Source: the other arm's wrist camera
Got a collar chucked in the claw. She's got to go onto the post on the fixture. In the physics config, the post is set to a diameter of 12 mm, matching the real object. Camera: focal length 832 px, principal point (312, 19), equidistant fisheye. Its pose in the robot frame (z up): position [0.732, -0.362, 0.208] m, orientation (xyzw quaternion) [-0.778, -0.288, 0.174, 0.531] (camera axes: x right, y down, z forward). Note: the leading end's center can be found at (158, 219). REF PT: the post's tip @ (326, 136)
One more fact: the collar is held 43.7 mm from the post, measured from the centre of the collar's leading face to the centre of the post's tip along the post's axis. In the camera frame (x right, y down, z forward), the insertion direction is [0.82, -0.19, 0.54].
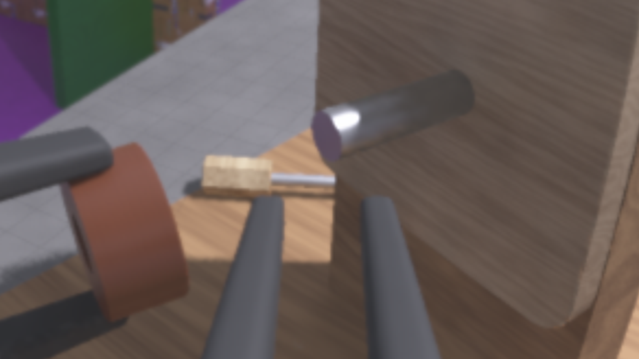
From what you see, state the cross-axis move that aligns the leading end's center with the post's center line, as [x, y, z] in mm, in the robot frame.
[-2.7, 0.8, 5.4]
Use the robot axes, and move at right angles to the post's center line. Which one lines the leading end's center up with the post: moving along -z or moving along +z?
+z
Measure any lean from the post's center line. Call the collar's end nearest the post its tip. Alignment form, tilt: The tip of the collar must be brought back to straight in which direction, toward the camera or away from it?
The tip must be brought back 9° away from the camera.
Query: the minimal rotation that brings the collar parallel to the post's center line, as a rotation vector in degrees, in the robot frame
[-5, 1, 7]
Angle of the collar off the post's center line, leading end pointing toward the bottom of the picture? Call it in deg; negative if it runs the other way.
0
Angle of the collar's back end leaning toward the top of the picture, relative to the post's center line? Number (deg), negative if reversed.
0
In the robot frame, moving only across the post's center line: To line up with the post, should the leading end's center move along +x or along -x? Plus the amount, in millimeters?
-x, 3 mm
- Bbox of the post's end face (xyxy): [311, 110, 341, 161]
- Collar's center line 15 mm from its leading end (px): (89, 241)
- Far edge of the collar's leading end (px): (145, 222)
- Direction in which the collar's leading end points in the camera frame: [0.88, -0.24, 0.41]
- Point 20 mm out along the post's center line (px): (250, 160)
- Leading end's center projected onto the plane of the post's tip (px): (332, 161)
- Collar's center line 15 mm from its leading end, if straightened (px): (91, 240)
